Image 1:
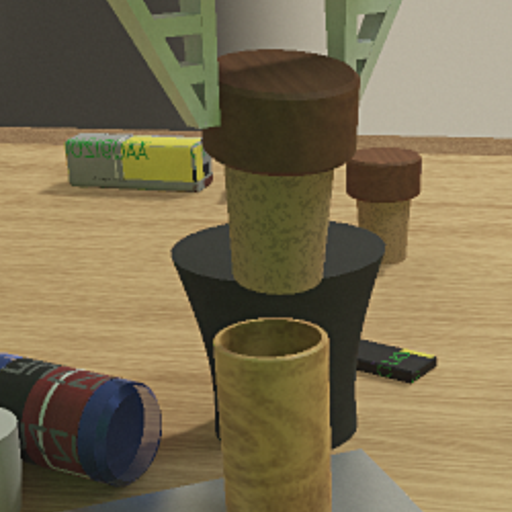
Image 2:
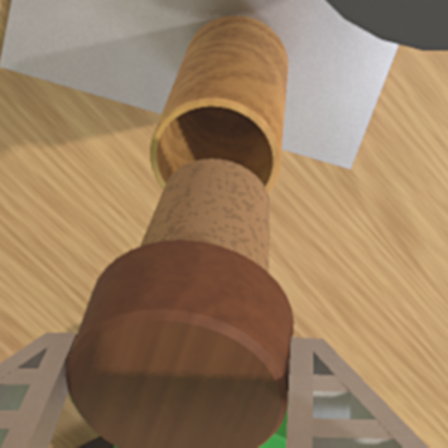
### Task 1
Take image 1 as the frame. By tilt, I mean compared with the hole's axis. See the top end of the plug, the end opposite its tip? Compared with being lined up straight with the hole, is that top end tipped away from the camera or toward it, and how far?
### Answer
Toward the camera, 7.2 degrees.
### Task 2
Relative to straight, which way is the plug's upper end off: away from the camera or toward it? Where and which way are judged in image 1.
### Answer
Its upper end is off toward the camera.
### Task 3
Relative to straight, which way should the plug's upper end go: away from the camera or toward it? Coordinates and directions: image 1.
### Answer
Its upper end should go away from the camera.
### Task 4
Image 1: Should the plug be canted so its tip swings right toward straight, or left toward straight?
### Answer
Right
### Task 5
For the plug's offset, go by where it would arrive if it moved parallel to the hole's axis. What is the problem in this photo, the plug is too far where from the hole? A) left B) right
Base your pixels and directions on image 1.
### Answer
B
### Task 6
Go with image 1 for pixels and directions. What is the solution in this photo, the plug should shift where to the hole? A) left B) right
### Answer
A
